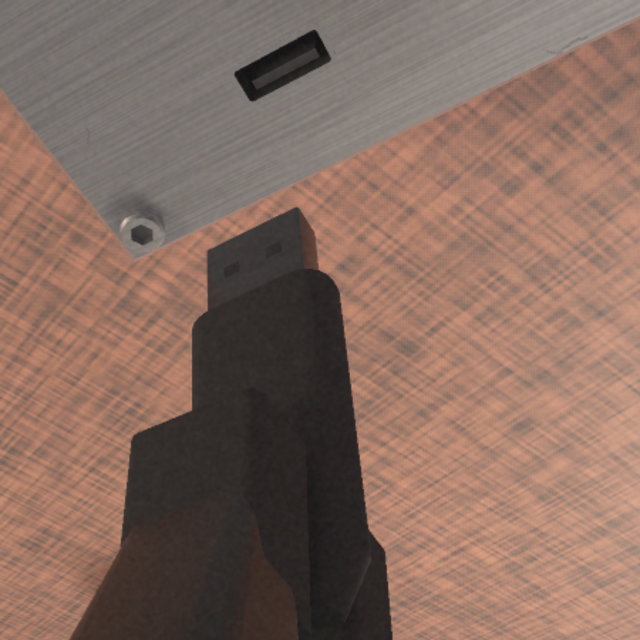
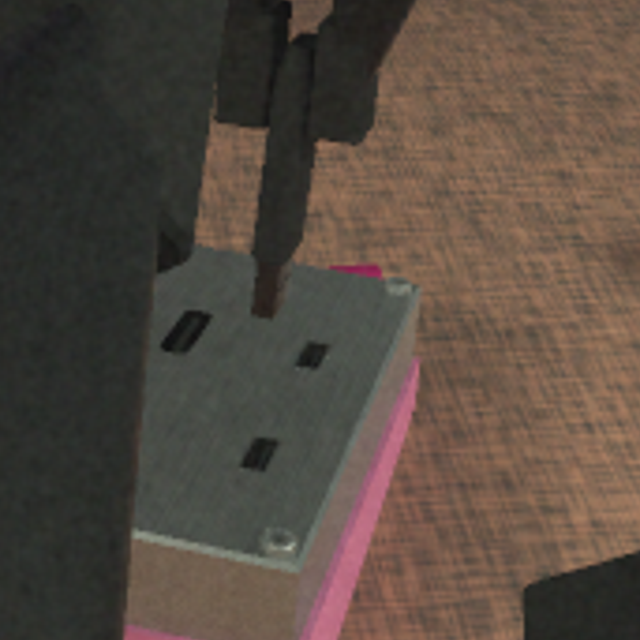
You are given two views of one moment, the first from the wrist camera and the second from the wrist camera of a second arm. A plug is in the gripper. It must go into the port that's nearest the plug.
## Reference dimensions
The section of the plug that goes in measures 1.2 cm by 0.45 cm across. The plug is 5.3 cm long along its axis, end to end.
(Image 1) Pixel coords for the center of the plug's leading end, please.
(260, 241)
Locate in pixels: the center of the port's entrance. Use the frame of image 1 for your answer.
(282, 66)
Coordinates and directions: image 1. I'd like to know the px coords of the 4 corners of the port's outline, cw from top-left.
(232, 72), (315, 28), (332, 60), (250, 102)
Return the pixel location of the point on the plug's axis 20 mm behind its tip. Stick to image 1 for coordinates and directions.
(267, 363)
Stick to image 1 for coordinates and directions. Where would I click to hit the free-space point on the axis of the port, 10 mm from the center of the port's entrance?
(283, 106)
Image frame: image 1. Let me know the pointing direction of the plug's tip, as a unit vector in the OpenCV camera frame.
[-0.04, -0.80, 0.60]
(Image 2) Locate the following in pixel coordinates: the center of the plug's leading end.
(269, 306)
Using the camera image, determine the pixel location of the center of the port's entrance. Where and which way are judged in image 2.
(259, 453)
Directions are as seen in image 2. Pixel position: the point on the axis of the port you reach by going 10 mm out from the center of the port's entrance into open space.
(263, 411)
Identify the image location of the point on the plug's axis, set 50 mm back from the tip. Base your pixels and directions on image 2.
(304, 56)
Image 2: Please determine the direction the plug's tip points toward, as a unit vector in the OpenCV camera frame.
[-0.16, 0.86, 0.48]
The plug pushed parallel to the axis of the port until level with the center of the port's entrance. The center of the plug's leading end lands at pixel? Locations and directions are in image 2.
(256, 462)
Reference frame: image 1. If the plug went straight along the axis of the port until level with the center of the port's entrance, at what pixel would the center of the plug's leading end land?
(261, 79)
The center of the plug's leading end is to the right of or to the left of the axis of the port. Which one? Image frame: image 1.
Left
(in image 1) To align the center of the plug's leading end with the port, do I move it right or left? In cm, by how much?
Right, 0.3 cm
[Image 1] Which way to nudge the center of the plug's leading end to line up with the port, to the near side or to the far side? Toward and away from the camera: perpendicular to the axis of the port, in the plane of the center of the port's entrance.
Near side
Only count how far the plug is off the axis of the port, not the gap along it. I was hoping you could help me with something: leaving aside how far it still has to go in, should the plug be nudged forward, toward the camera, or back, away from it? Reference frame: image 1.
forward
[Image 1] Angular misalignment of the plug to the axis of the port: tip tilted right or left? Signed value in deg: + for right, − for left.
-2.3
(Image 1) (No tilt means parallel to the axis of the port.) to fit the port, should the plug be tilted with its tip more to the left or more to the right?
right
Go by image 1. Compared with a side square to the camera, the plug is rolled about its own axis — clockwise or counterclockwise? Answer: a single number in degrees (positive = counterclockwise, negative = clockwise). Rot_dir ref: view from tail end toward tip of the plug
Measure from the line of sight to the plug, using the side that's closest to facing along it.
+26.5
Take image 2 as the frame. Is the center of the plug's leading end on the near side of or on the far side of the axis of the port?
Near side
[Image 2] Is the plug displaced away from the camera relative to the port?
No
